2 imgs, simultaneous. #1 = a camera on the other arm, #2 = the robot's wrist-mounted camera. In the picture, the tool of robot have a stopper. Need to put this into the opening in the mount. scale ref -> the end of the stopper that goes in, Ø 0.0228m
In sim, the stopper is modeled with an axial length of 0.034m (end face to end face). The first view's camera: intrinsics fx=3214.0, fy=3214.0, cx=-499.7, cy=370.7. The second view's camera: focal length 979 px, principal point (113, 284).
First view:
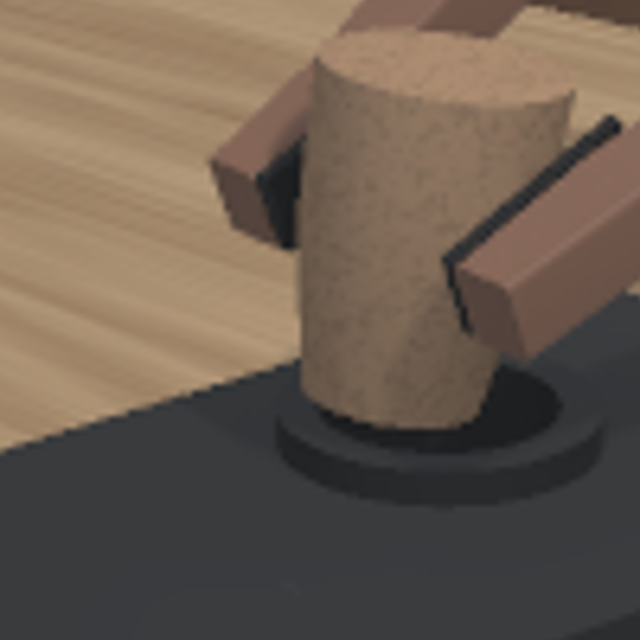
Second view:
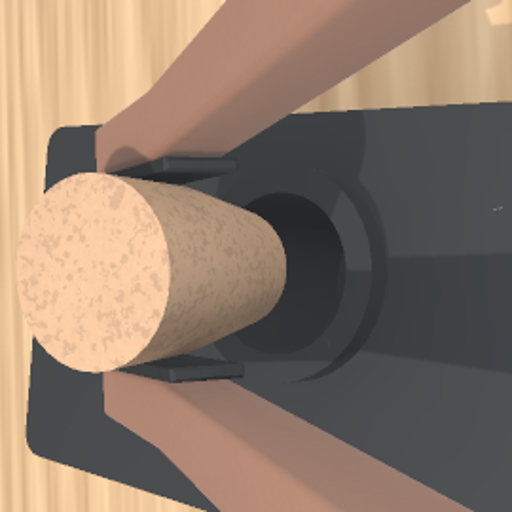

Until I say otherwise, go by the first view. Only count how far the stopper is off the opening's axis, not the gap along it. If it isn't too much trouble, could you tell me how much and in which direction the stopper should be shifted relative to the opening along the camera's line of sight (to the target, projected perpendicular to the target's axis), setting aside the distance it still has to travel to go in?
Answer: 3.4 mm away from the camera
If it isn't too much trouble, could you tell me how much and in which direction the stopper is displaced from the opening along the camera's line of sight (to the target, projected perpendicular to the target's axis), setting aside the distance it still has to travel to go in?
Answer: 3.4 mm toward the camera
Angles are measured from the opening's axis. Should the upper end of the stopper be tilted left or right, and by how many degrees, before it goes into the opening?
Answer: Left, 8 degrees
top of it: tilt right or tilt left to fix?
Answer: left
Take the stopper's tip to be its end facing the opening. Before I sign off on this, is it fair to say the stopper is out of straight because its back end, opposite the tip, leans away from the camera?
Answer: Yes
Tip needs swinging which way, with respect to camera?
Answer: Away from the camera.
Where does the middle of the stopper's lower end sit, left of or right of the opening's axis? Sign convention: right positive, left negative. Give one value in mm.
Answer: -4.6
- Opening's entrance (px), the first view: (437, 403)
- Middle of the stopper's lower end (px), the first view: (389, 394)
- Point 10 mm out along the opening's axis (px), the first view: (438, 311)
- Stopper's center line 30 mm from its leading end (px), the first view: (438, 104)
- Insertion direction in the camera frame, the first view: [0.10, 0.92, 0.39]
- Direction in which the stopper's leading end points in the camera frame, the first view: [-0.05, 0.92, 0.38]
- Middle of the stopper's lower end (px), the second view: (234, 268)
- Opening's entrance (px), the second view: (275, 273)
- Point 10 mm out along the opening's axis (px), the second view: (232, 270)
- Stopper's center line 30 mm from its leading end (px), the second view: (108, 272)
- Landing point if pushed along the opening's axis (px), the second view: (245, 268)
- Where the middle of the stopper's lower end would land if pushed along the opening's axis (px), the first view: (389, 417)
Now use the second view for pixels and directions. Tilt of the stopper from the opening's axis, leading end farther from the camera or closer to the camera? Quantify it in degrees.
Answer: Farther, 8 deg
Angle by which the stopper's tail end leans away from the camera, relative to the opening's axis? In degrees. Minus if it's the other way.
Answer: -8
